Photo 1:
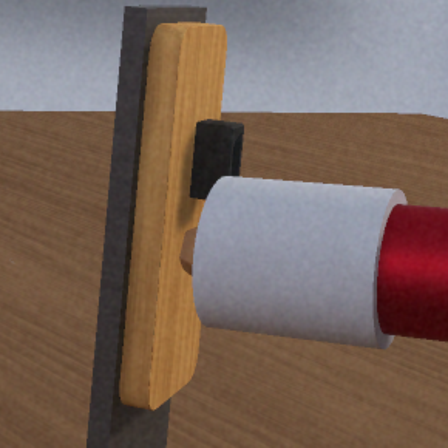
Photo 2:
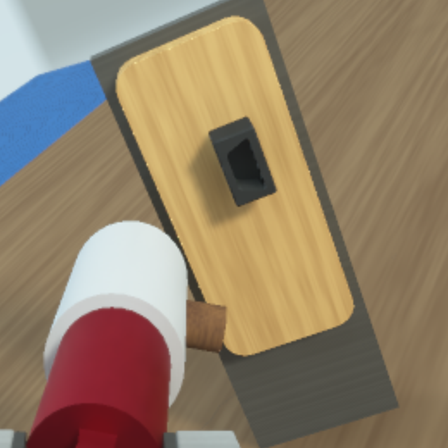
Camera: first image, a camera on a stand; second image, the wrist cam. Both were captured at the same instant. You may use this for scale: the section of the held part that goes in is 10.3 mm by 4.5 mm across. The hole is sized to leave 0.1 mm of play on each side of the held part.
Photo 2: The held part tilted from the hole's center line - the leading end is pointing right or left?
Right
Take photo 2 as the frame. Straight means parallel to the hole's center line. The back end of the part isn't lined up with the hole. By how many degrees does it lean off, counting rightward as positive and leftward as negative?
-5°
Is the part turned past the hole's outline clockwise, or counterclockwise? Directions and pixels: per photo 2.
clockwise
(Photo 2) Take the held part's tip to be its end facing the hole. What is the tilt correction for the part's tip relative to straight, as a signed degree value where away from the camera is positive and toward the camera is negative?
-3°
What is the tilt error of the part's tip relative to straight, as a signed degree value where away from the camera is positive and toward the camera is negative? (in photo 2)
+3°
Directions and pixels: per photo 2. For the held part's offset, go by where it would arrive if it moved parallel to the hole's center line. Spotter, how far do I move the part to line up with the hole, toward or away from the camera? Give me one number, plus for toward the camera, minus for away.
+15.4 mm
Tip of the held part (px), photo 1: (185, 247)
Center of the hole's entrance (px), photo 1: (235, 162)
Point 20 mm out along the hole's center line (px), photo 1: (346, 178)
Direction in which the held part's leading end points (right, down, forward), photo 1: [-0.91, -0.04, 0.42]
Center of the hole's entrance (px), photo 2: (245, 168)
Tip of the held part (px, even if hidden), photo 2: (132, 268)
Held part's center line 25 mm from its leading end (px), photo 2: (119, 335)
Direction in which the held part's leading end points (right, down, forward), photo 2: [0.13, -0.37, 0.92]
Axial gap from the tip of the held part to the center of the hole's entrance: 0.3 mm
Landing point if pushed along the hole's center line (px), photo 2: (132, 267)
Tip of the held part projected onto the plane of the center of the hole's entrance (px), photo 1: (183, 247)
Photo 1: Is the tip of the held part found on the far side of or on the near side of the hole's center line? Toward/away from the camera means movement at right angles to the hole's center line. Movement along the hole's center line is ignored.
Near side
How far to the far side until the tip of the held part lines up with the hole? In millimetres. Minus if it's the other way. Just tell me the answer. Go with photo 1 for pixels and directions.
+24.1
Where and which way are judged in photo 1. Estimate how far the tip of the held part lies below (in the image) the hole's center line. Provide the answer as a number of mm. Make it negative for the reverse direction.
+15.4
